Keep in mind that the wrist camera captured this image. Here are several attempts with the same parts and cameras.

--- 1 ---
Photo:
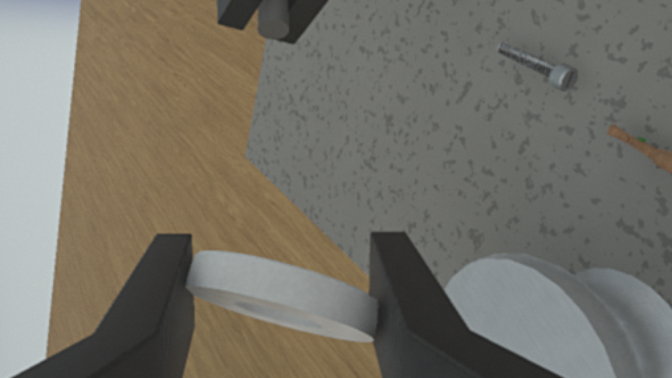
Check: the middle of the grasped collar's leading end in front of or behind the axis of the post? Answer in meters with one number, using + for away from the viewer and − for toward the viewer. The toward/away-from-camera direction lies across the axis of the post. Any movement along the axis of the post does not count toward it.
+0.0002
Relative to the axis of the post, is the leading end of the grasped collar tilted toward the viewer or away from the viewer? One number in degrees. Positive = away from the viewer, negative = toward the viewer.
-8
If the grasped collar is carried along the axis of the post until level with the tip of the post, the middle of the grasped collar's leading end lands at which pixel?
[282, 30]
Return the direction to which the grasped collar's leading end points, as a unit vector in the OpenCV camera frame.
[0.25, -0.87, 0.42]

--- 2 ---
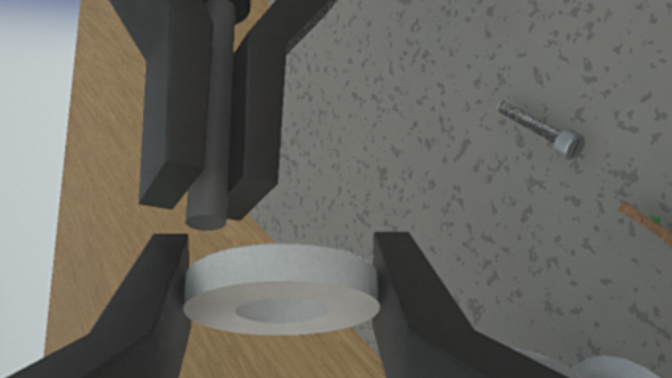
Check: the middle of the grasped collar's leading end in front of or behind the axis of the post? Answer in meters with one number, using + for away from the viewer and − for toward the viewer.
+0.0059
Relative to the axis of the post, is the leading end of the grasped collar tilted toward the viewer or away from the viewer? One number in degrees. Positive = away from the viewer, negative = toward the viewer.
0
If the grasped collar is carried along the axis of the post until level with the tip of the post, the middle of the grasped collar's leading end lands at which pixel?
[281, 238]
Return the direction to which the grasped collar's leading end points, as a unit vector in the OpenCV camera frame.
[-0.01, -0.82, 0.57]

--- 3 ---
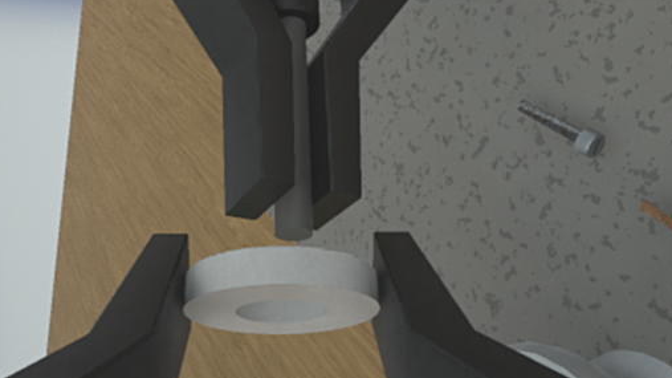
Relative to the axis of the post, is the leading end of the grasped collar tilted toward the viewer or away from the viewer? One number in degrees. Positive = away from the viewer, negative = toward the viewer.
0
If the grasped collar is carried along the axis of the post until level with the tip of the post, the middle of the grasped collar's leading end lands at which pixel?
[281, 234]
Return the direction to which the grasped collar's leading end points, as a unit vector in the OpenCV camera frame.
[-0.01, -0.83, 0.55]
